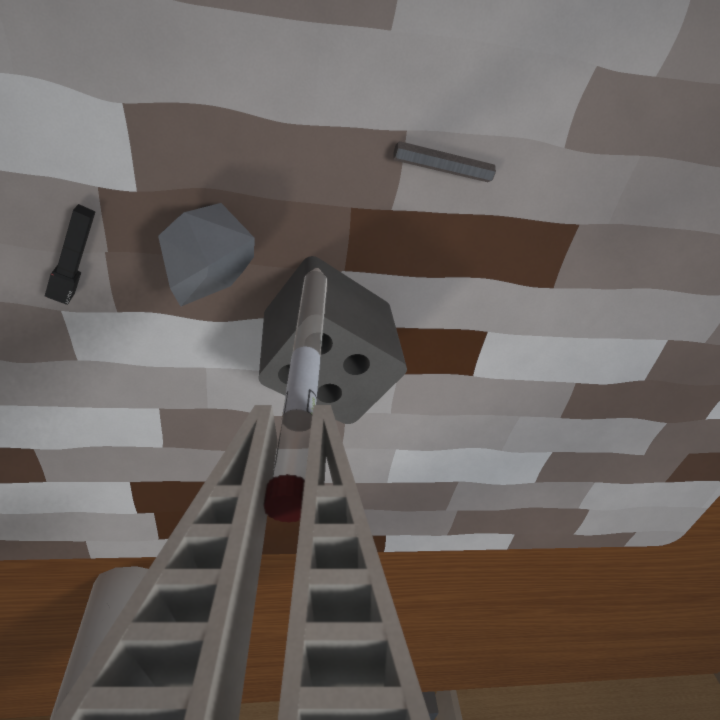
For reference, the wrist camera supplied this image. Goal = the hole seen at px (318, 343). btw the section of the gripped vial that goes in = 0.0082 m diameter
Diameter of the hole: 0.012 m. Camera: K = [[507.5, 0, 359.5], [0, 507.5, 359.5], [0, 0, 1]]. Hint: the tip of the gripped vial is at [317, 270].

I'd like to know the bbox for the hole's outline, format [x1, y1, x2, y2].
[304, 332, 332, 355]
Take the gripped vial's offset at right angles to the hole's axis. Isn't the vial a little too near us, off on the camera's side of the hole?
Yes
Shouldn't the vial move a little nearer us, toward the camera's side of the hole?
No
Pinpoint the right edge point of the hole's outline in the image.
[332, 343]
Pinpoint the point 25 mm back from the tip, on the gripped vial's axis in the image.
[312, 309]
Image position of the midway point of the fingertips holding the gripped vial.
[295, 423]
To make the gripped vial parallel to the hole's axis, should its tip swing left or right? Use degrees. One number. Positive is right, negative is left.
-6
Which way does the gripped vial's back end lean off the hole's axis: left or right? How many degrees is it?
6° left
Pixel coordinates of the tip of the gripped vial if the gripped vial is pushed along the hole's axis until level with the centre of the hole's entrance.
[316, 262]
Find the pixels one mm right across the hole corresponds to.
2.4
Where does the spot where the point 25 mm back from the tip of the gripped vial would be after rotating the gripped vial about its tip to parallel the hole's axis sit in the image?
[319, 307]
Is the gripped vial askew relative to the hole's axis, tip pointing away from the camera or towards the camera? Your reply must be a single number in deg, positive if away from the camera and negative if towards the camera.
-2
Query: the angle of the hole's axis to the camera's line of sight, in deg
37
